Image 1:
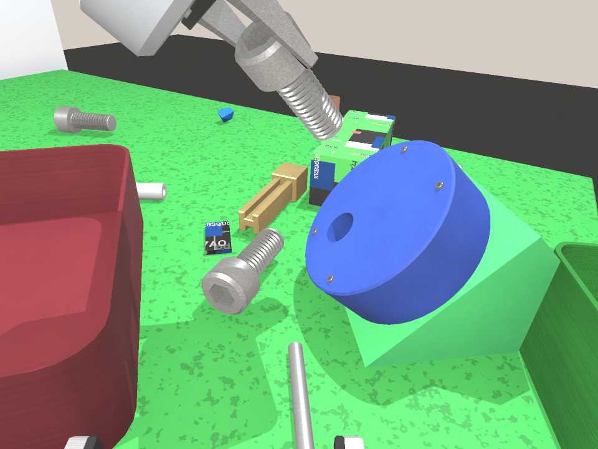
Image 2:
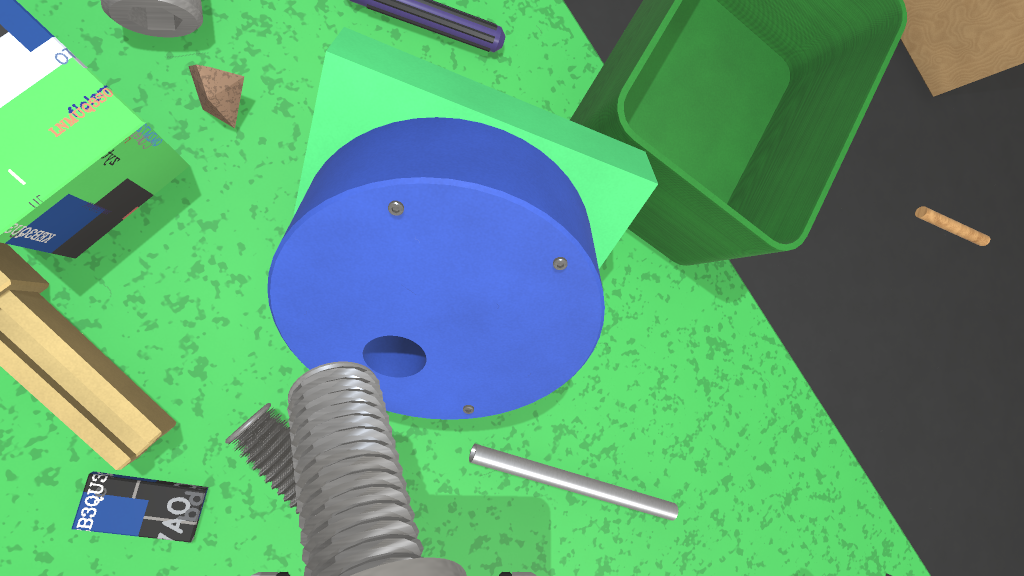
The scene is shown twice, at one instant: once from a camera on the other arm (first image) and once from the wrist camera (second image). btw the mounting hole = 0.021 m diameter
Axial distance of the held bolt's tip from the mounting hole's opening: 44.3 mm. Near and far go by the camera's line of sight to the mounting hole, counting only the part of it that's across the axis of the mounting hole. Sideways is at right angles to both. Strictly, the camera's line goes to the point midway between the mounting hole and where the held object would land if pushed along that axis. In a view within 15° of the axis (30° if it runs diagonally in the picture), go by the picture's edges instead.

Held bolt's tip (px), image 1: (327, 126)
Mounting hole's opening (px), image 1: (339, 227)
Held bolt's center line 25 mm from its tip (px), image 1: (306, 96)
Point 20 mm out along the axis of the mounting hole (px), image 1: (317, 208)
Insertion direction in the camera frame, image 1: [0.70, 0.54, 0.46]
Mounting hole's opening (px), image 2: (394, 357)
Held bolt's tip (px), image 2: (333, 390)
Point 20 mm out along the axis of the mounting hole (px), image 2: (384, 407)
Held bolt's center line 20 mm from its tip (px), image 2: (347, 466)
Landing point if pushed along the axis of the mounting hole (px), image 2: (371, 264)
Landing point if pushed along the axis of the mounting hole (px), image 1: (376, 173)

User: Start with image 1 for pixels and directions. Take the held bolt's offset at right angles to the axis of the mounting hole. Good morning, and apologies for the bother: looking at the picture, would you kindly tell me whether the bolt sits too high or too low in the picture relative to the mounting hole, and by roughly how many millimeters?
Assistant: Too high, by 38.7 mm

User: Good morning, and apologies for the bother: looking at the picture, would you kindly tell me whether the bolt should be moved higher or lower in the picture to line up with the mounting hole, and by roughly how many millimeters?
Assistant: Lower, by 38.7 mm

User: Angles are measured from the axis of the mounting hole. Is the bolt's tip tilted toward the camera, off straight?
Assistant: No.

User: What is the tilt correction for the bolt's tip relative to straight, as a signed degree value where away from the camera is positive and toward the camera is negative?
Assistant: -20.7°

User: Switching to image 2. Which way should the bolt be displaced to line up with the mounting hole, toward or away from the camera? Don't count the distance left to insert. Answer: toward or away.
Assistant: away

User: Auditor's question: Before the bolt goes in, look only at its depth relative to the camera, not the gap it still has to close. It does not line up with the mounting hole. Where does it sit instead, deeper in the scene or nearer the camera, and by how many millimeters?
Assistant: Nearer the camera, 37.6 mm
